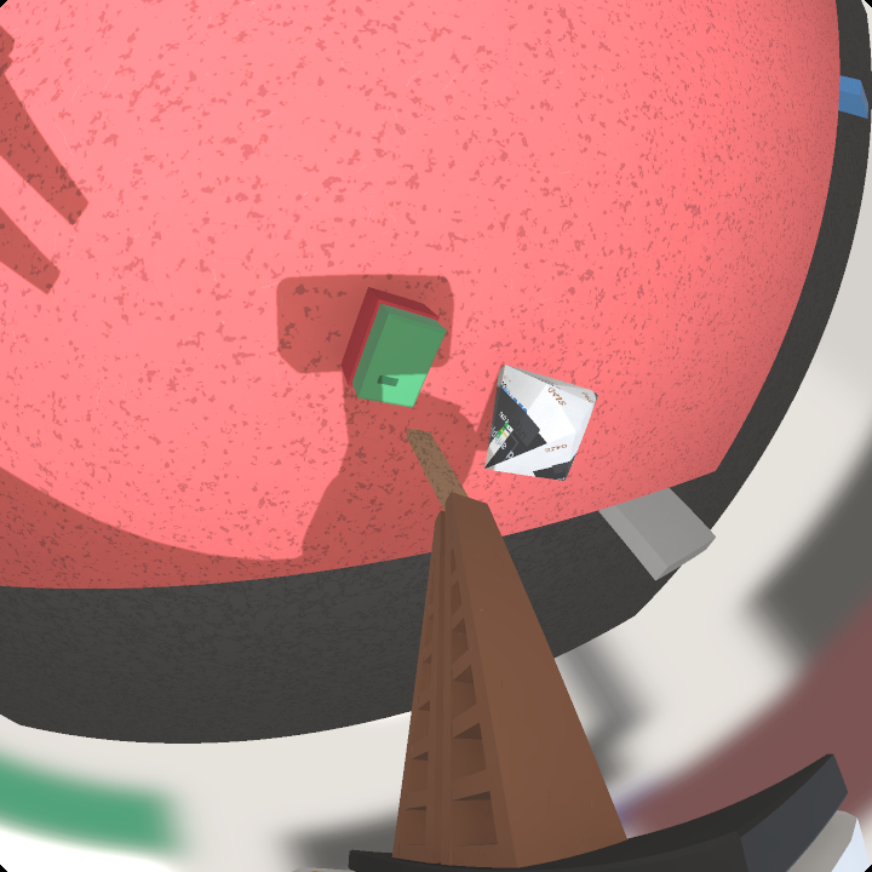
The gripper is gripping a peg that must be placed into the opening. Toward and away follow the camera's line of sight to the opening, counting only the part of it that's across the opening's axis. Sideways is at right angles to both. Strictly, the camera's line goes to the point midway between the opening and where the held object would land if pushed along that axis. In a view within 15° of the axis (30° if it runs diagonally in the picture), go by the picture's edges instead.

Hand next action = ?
It's lined up and straight, so slide it straight in.
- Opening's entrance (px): x=388, y=381
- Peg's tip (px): x=417, y=433
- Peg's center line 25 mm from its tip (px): x=443, y=479
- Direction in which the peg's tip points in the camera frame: [-0.35, -0.58, 0.73]
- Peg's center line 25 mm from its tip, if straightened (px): x=443, y=479
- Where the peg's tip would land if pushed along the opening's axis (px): x=388, y=381
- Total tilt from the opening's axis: 0 degrees
